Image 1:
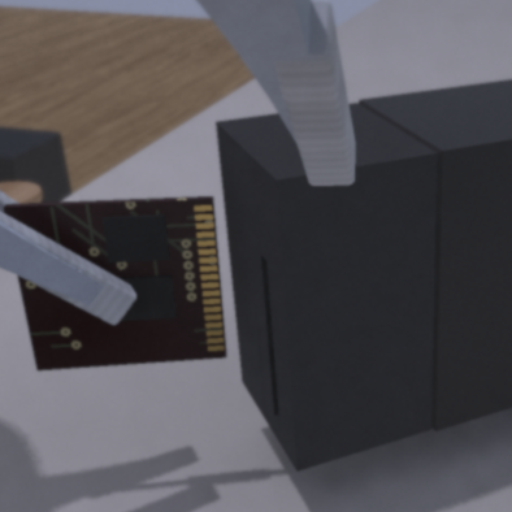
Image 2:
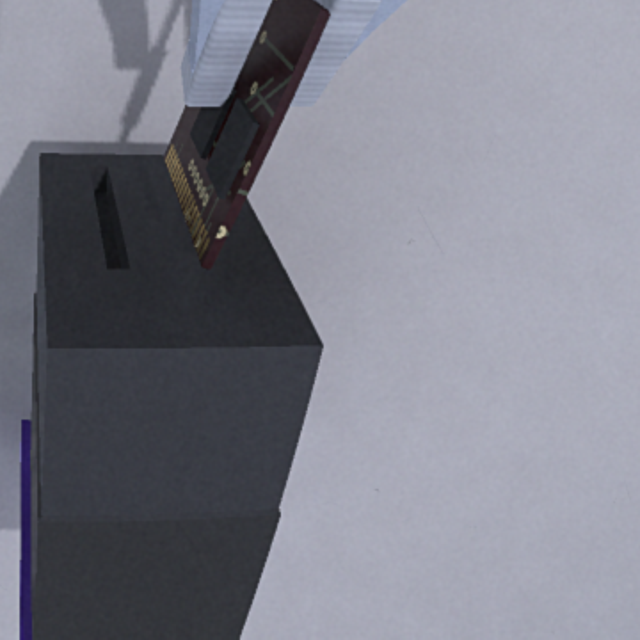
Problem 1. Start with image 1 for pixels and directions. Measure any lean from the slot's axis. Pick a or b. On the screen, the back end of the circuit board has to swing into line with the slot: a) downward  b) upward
a
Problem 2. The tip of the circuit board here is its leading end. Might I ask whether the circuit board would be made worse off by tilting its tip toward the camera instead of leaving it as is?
Yes
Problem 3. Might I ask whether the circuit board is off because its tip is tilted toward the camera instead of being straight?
Yes
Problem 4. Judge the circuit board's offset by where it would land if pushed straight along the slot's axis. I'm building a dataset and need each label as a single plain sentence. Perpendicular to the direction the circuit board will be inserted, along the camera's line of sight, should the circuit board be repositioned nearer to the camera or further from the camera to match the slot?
It should be repositioned nearer to the camera.
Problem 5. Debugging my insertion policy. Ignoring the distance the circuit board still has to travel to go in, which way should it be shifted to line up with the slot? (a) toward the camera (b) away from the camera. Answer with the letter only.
a
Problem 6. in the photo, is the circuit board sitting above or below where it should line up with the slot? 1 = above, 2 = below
1
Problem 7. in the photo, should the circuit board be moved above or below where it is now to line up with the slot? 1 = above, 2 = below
2
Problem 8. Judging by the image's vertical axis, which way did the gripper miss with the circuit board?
Up
